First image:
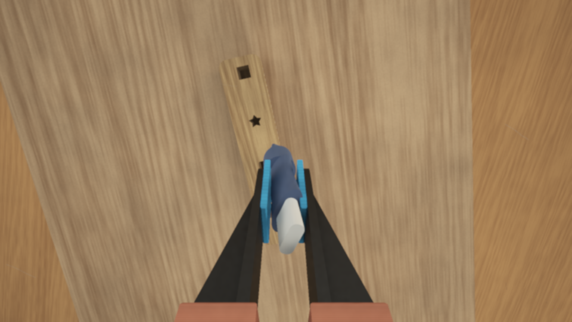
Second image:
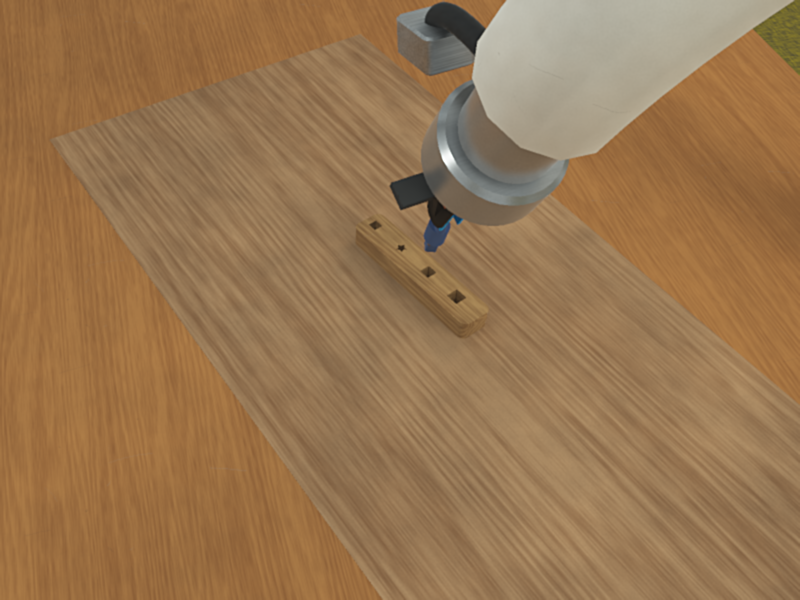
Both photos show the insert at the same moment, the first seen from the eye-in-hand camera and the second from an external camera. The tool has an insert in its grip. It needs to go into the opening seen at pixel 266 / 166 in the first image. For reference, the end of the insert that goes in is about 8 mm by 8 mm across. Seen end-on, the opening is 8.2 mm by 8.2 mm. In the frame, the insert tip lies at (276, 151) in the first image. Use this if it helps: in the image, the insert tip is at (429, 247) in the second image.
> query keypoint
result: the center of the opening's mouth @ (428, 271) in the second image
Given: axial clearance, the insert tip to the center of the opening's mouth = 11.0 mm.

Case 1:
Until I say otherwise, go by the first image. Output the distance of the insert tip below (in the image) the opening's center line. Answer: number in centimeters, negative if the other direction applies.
-1.1
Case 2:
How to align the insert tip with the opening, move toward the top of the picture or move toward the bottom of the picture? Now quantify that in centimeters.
Down, 1.1 cm
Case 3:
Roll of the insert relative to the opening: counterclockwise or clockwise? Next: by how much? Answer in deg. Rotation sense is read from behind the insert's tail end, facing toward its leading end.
Clockwise, 36°
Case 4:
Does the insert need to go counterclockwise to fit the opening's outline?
Yes
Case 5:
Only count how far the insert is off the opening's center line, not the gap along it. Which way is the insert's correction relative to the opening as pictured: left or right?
Left
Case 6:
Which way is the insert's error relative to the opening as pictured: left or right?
Right
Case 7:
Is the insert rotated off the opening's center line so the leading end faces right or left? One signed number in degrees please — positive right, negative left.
-3
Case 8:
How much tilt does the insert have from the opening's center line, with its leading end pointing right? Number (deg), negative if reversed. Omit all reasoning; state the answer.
-3
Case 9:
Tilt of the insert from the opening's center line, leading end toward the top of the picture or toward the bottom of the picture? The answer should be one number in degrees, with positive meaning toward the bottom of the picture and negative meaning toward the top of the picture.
-12
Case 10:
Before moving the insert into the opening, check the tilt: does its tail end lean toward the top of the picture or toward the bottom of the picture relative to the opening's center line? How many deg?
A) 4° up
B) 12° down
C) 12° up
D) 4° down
B
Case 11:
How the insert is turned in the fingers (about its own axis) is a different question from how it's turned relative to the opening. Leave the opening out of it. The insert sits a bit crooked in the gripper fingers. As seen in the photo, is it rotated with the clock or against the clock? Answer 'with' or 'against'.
with
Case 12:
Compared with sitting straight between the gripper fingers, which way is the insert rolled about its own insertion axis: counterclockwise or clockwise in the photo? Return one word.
clockwise
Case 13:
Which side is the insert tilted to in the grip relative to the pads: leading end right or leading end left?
Left
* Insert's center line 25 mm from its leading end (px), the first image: (279, 169)
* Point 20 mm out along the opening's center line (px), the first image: (264, 174)
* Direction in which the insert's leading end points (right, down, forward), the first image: [-0.09, -0.36, 0.93]
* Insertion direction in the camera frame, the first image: [-0.03, -0.16, 0.99]
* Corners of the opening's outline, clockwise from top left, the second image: (419, 270), (428, 265), (436, 272), (427, 277)
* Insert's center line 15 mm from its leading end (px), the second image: (435, 234)
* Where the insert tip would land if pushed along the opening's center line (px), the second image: (428, 258)
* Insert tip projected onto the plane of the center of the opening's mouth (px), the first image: (276, 149)
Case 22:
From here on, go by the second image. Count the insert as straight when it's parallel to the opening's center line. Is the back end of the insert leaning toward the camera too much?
Yes
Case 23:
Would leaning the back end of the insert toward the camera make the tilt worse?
Yes
